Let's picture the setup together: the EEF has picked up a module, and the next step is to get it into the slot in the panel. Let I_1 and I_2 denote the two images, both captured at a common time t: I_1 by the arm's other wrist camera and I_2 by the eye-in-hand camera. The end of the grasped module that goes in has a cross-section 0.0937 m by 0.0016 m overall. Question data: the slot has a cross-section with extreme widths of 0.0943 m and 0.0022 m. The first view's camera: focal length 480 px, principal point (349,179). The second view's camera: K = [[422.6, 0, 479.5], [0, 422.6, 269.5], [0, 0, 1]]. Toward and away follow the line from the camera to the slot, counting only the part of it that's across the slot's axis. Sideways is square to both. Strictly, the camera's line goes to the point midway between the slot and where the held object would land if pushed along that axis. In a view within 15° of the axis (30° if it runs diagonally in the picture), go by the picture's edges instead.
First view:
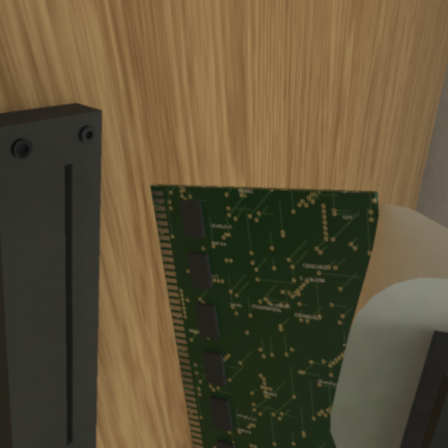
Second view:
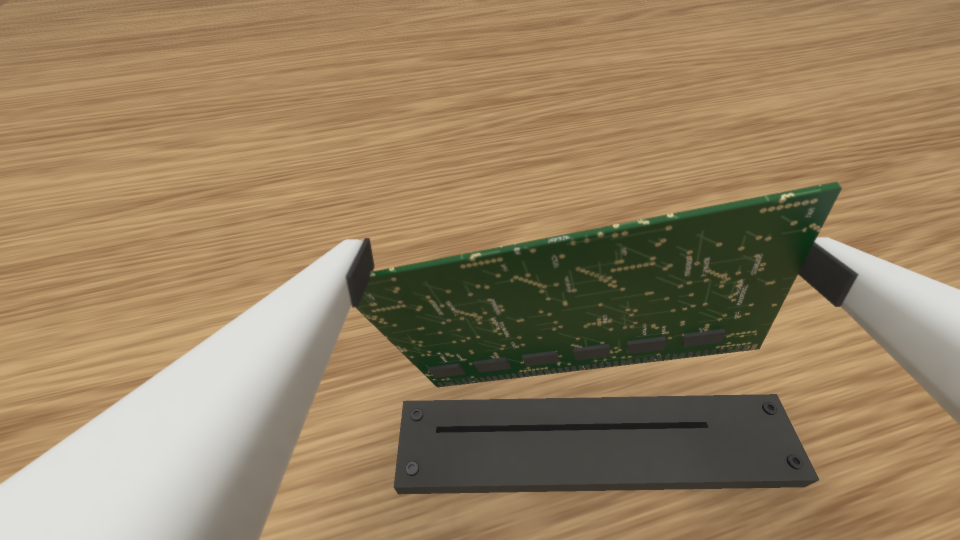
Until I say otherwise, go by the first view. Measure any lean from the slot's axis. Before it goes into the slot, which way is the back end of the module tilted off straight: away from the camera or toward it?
The back end is tilted 14° toward the camera.
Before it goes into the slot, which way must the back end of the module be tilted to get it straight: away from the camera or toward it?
The back end must be tilted 14° away from the camera.
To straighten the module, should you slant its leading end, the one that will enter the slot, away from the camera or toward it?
toward
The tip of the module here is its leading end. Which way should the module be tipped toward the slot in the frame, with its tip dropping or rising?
rising
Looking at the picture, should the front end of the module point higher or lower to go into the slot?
higher
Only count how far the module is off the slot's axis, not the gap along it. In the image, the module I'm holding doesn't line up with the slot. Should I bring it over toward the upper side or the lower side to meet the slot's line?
lower
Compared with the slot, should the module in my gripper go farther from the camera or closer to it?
It should go closer to the camera.
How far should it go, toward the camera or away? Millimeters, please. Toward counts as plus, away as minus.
+3.8 mm
